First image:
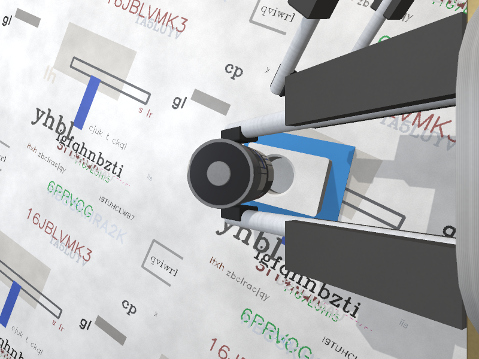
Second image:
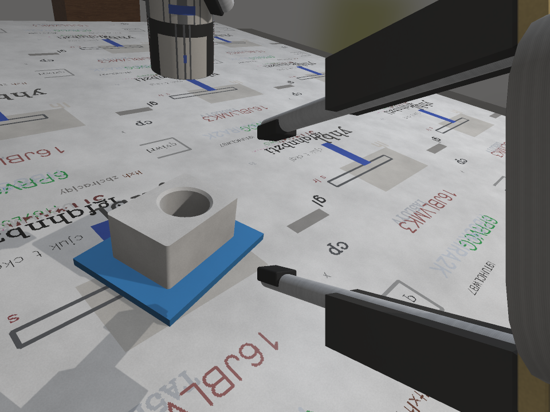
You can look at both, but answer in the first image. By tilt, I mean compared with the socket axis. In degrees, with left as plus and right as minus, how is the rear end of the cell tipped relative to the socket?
-4.9°
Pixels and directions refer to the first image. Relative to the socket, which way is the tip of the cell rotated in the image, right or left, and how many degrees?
Left, 4.9 degrees
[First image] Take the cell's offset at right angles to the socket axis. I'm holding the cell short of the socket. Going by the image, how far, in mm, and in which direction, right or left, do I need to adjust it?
4.5 mm, left
